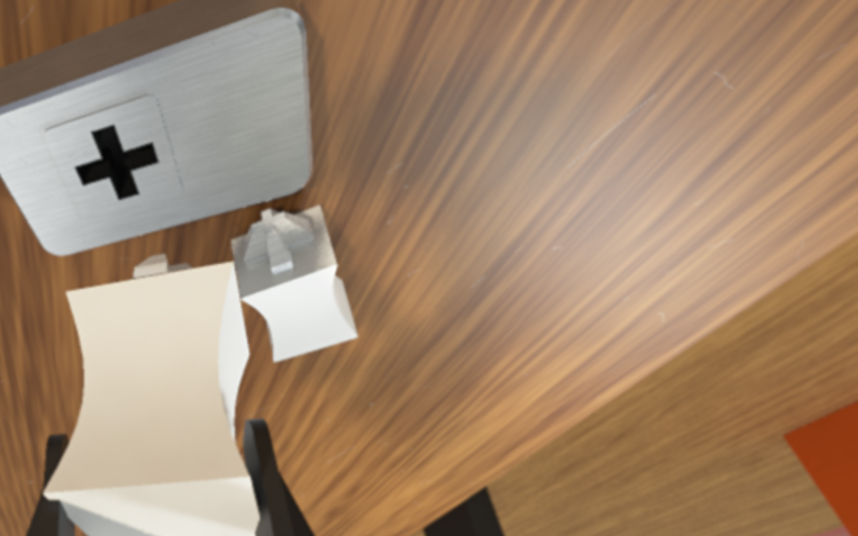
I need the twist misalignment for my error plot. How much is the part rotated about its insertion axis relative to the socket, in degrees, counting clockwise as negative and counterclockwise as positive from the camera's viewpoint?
-2.0°

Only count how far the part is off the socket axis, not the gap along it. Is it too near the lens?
Yes

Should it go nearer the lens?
No

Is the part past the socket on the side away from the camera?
No

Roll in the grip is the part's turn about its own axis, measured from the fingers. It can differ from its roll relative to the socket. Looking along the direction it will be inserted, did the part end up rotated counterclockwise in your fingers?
Yes

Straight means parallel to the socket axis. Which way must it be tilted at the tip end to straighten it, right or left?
left

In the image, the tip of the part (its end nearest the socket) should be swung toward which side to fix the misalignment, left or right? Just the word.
left

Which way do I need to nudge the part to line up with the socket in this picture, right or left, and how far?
Left, 13 mm

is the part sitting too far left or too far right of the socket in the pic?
too far right
